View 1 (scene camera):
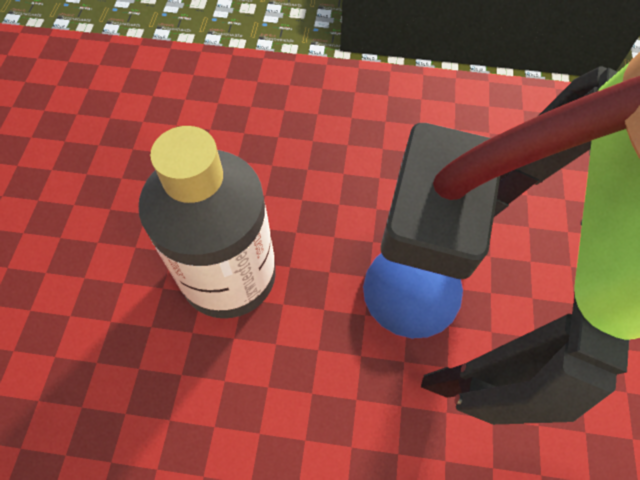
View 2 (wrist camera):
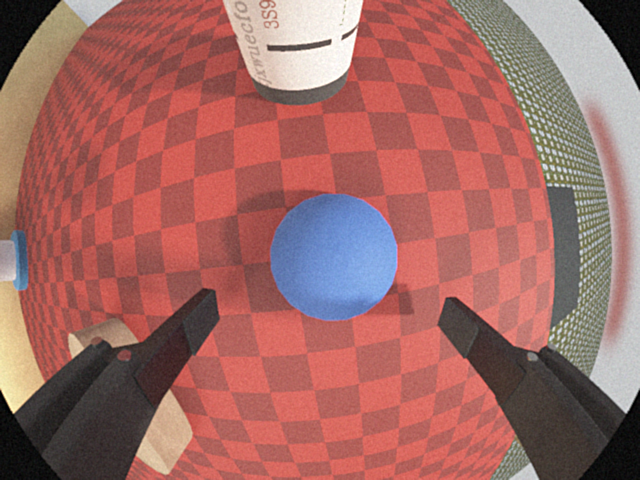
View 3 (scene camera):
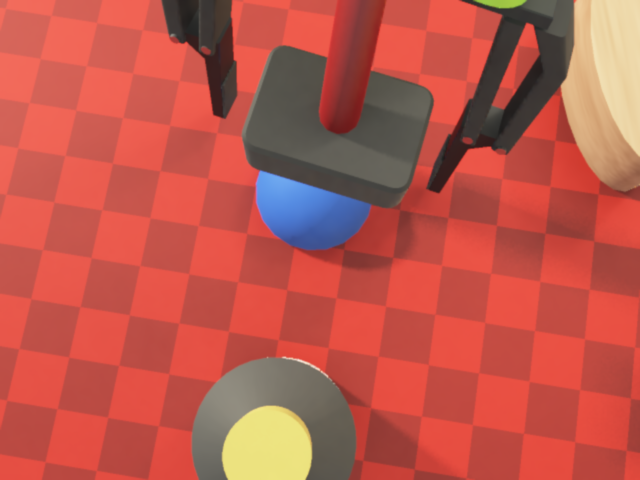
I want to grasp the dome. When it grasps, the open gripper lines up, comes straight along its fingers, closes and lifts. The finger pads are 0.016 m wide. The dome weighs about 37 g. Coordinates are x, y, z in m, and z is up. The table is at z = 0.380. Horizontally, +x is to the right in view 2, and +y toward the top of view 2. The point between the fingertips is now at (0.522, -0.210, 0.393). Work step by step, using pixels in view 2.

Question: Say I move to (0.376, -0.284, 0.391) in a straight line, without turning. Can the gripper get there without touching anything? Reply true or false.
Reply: Path of the gripper's tip: (334, 314) to (129, 386)
Height above the table: 0.013 m to 0.011 m
After 0.066 m, a finger hits the oval block at (102, 377).
Answer: false
